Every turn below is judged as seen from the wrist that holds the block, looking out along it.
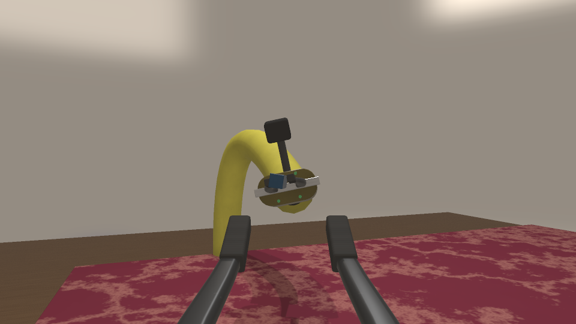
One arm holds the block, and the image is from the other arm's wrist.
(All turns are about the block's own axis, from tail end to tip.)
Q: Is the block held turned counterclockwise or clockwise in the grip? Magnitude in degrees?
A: counterclockwise, 20°

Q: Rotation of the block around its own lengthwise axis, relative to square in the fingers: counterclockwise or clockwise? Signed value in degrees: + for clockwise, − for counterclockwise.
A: -20
